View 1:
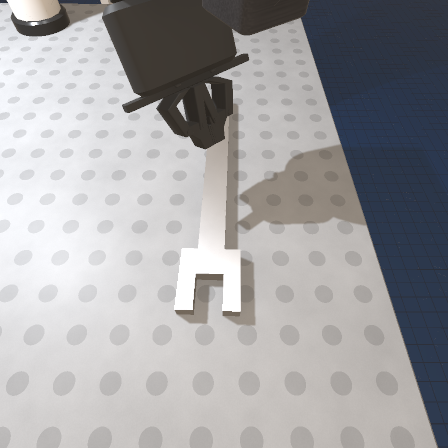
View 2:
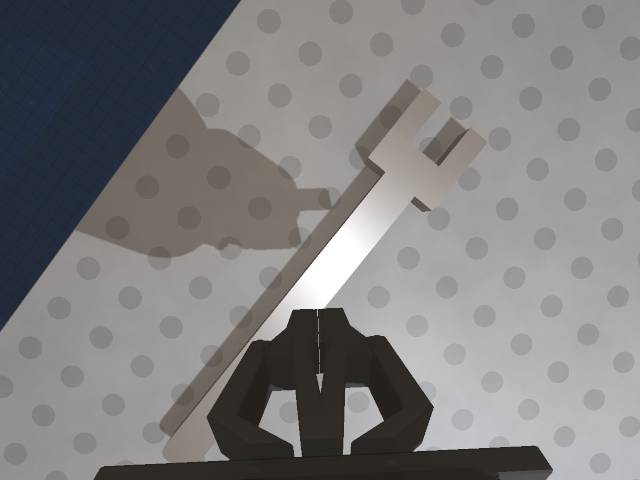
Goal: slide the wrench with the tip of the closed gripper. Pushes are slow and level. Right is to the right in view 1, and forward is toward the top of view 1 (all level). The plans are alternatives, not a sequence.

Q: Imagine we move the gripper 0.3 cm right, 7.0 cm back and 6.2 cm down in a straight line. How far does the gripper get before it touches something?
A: About 6.0 cm

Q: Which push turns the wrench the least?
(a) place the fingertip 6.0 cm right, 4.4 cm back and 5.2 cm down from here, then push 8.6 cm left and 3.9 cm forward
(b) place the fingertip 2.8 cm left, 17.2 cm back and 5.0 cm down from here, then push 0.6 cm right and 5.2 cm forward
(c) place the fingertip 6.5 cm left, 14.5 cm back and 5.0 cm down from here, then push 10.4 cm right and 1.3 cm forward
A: (b)

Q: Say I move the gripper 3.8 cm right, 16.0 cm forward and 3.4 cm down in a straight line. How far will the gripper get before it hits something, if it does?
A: All the way

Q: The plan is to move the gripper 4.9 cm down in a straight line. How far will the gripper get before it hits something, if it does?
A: About 3.9 cm

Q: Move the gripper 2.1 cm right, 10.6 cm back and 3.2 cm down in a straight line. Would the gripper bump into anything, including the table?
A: No.

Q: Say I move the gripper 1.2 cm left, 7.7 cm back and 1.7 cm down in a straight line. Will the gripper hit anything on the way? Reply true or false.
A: false
